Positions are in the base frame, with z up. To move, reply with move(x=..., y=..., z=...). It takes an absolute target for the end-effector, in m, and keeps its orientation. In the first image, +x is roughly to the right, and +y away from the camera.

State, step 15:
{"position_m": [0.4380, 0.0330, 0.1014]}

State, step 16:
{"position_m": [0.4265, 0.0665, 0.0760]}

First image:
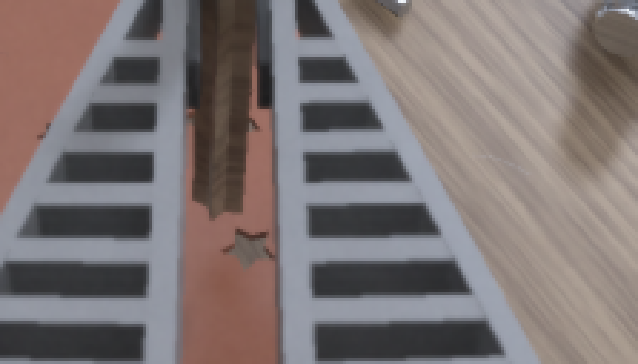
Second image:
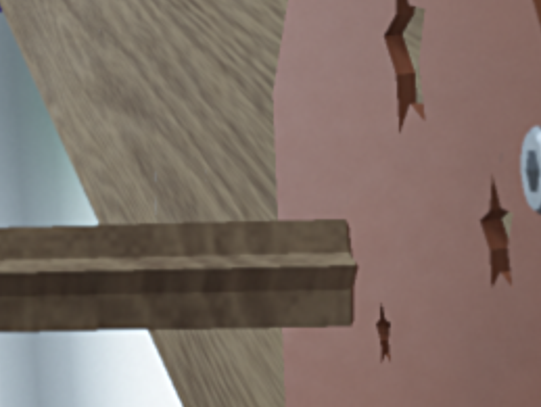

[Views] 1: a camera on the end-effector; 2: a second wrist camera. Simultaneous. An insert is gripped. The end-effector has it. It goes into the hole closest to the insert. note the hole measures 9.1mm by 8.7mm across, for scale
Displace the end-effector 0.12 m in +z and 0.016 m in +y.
move(x=0.4265, y=0.0825, z=0.1960)
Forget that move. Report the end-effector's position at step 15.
[0.4380, 0.0330, 0.1014]
